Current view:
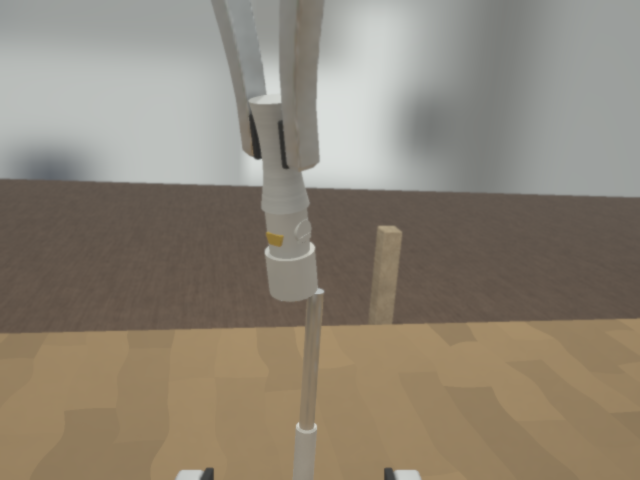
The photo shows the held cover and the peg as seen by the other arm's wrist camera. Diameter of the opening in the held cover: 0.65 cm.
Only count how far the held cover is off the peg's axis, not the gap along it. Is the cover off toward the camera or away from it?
toward
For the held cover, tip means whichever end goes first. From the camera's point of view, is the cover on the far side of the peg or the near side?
The near side
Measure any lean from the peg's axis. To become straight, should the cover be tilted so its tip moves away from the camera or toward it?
It should be tilted so its tip moves toward the camera.
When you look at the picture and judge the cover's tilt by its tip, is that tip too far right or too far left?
The tip is too far right.
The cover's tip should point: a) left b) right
a
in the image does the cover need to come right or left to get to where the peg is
right
